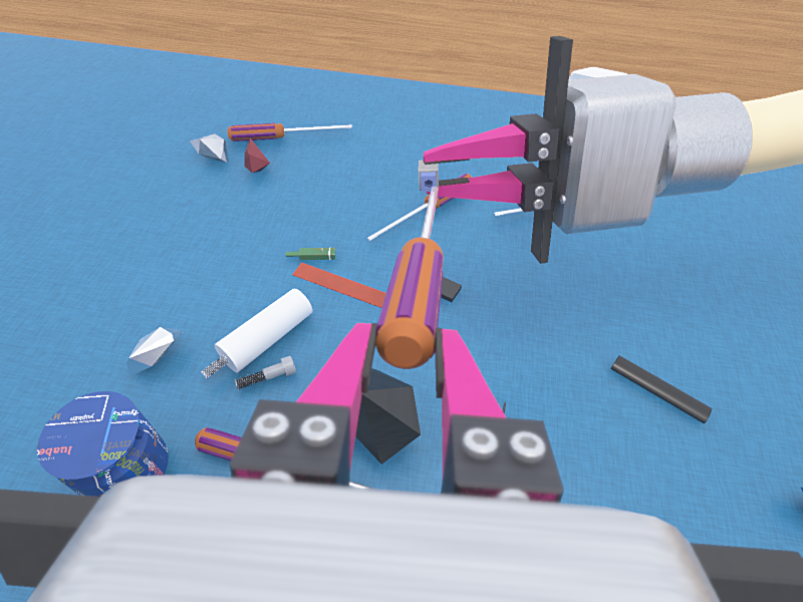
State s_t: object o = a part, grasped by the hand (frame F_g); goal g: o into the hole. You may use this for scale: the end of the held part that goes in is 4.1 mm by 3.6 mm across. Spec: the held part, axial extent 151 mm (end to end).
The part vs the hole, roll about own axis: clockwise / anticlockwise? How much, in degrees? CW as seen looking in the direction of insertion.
Unclear from this view: probably between 31° clockwise and 3° anticlockwise. I'd look again from closer, or from another side.

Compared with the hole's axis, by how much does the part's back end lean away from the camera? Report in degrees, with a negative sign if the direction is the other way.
-4

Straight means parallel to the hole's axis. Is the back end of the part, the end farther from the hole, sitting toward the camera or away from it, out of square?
Toward the camera
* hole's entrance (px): (428, 183)
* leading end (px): (434, 189)
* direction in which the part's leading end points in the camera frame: [0.12, -0.50, 0.86]
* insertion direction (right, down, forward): [0.04, -0.55, 0.83]
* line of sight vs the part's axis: 18°
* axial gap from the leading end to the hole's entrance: 10.1 mm
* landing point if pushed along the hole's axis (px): (434, 182)
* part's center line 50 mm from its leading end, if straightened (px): (436, 229)
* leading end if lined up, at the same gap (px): (428, 190)
